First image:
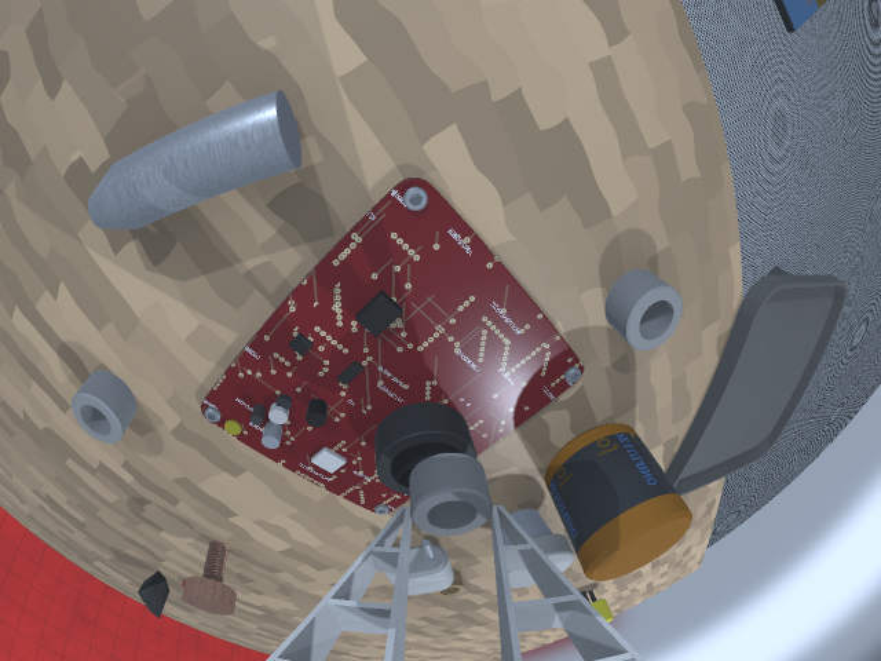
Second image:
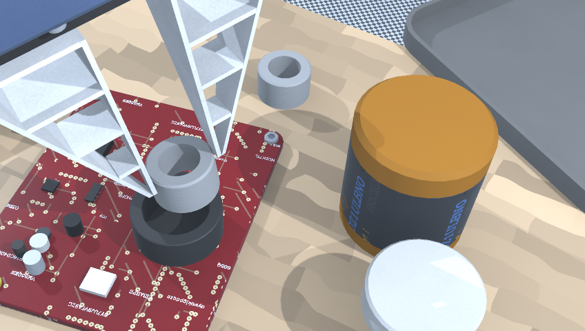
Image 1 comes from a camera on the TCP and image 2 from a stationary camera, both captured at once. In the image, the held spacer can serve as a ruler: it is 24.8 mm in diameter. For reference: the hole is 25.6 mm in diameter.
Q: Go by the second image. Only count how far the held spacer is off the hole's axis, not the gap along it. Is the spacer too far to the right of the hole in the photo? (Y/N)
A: Y
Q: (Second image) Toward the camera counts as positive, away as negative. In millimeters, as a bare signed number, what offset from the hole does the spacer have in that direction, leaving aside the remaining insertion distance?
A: -3.4
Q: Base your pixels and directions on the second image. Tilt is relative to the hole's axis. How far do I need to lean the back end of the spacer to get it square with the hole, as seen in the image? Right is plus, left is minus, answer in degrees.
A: 5.8°
